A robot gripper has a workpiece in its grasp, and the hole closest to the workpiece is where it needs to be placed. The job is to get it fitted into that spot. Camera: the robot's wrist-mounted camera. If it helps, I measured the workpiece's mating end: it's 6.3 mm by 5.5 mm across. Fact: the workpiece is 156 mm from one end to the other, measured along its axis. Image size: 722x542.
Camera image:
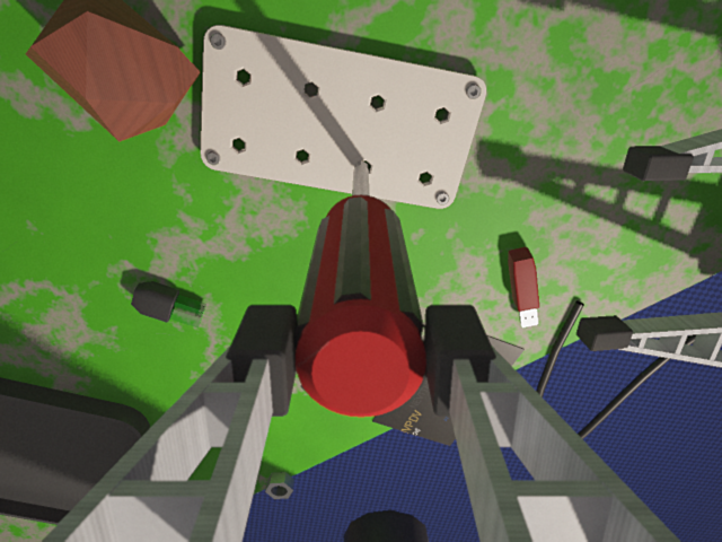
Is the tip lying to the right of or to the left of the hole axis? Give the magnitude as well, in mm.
1.5 mm left

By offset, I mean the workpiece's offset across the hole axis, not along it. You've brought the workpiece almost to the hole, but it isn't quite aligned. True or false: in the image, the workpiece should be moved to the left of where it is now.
False

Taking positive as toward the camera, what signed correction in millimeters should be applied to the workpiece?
-0.8 mm

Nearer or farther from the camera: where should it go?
farther

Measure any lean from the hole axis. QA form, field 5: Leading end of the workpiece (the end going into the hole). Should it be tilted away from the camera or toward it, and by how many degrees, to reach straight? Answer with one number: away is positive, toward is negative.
-9°

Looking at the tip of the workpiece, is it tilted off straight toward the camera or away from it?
Away

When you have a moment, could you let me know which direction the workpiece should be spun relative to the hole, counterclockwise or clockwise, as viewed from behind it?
Clockwise

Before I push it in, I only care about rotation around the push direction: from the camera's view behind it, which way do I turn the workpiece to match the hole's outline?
Clockwise
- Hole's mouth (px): (364, 167)
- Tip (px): (360, 167)
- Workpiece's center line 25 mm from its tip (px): (360, 180)
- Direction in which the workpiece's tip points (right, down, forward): [0.00, -0.39, 0.92]
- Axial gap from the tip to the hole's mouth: 1.9 mm
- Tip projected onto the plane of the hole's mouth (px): (360, 165)
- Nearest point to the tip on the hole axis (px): (364, 169)
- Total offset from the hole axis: 1.7 mm
